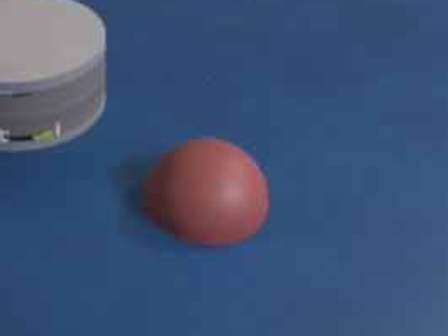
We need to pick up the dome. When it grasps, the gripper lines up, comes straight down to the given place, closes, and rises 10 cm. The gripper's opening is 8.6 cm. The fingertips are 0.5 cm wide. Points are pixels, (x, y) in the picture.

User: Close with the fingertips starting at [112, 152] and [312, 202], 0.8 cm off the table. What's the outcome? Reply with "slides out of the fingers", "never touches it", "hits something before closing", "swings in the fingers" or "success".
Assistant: success
